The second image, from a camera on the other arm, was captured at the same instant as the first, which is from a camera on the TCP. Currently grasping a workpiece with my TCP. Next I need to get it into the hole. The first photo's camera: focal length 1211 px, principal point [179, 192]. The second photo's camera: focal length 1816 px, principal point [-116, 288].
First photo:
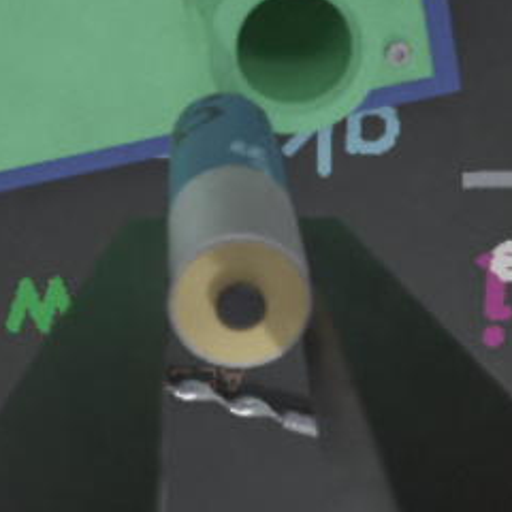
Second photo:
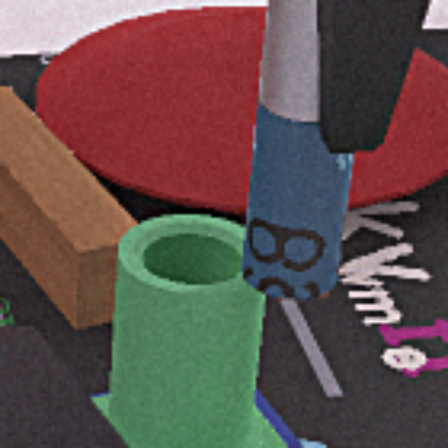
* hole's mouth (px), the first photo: [294, 50]
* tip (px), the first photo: [222, 142]
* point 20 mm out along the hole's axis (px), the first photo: [309, 91]
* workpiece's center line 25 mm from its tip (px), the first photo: [230, 209]
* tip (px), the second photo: [288, 275]
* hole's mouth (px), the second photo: [193, 252]
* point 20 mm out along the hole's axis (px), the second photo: [202, 139]
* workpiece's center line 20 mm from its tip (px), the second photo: [302, 159]
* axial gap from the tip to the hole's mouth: 0.0010 m
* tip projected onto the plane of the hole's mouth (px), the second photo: [288, 281]
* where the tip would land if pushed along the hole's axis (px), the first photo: [222, 140]
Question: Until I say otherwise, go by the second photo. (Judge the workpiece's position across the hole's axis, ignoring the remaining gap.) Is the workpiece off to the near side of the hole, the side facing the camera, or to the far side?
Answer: near
